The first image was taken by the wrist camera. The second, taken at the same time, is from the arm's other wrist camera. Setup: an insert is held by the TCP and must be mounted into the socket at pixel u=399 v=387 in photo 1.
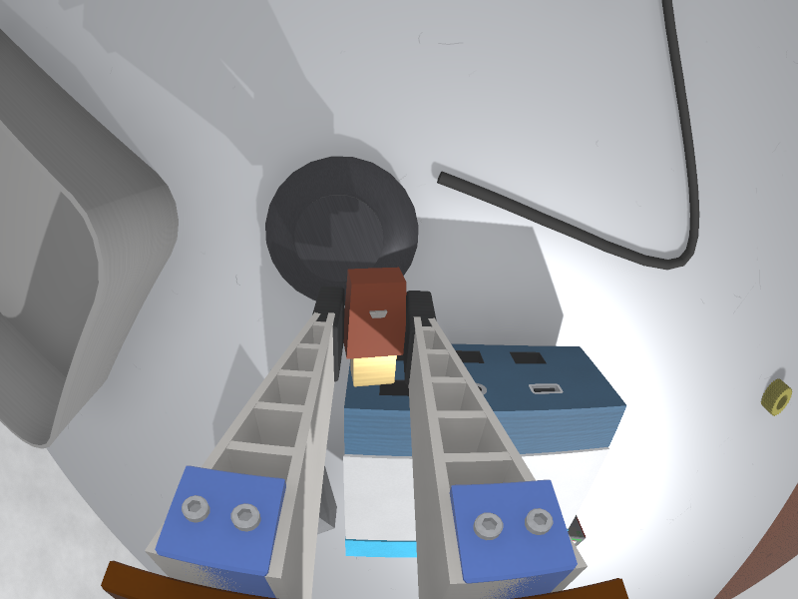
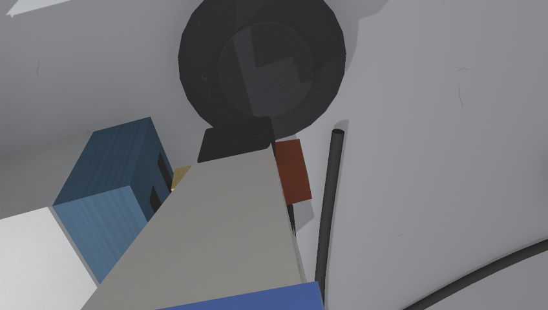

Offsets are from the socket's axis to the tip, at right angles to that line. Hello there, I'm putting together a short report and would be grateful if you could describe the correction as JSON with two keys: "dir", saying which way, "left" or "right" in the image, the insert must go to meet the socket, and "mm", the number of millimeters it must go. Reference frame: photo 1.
{"dir": "right", "mm": 10.5}

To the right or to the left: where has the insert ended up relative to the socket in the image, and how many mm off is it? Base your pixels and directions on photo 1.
To the left, 10.5 mm

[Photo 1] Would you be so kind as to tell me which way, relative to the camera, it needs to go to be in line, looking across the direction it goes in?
Away from the camera

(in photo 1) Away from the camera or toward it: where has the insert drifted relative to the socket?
Toward it

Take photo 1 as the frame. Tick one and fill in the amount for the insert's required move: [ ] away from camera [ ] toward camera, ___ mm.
Away from camera, 11.7 mm

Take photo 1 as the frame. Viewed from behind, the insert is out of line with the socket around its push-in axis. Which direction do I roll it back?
Clockwise

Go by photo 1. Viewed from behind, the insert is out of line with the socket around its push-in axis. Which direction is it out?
Counterclockwise

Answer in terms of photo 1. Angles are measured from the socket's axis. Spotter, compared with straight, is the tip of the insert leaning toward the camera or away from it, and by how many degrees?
Away from the camera, 7°

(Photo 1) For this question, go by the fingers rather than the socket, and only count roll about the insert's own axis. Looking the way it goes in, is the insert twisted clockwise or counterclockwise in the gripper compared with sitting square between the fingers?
It's twisted counterclockwise in the gripper.

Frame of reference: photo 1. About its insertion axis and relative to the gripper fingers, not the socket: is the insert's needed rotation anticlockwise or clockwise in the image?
clockwise

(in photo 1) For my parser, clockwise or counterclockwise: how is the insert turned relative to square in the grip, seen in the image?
counterclockwise
